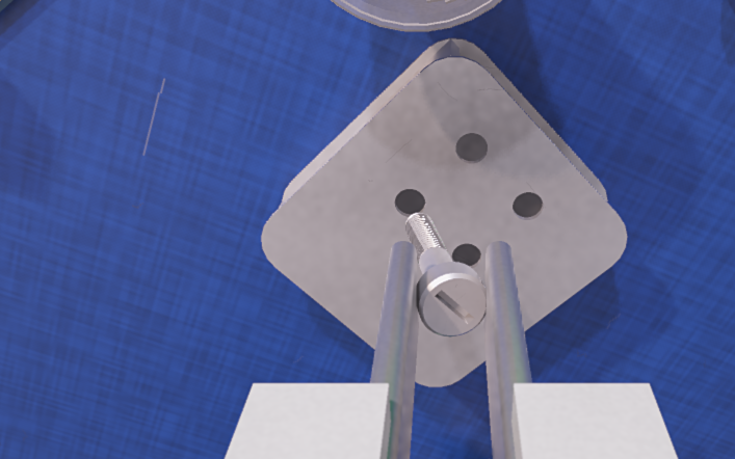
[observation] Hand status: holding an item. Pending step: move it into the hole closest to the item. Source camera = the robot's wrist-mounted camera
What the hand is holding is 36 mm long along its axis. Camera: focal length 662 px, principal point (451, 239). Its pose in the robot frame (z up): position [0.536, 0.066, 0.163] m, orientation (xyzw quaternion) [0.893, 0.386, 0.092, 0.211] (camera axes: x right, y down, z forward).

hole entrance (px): (410, 203)
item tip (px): (418, 225)
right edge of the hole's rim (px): (425, 204)
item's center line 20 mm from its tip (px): (436, 265)
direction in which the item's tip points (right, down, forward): [-0.20, -0.38, 0.90]
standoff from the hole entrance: 15.7 mm
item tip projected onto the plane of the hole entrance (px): (421, 196)
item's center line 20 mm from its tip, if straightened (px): (414, 273)

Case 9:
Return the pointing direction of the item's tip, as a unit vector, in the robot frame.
[-0.09, -0.19, -0.98]

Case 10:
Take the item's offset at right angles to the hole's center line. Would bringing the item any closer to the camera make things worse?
Yes

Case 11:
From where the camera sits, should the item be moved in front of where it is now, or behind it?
behind

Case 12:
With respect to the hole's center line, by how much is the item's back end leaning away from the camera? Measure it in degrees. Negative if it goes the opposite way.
-5.3

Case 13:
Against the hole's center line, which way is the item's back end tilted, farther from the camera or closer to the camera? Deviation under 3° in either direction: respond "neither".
closer

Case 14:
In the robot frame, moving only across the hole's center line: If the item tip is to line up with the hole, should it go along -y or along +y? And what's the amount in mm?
3.2 mm -y

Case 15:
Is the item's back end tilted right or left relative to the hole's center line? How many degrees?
10.9° right

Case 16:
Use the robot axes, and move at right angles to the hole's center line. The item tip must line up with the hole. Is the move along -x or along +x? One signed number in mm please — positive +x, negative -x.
-0.6

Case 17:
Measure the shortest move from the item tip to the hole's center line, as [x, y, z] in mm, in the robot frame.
[-0.6, -3.2, 0.0]
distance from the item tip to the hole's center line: 3.2 mm
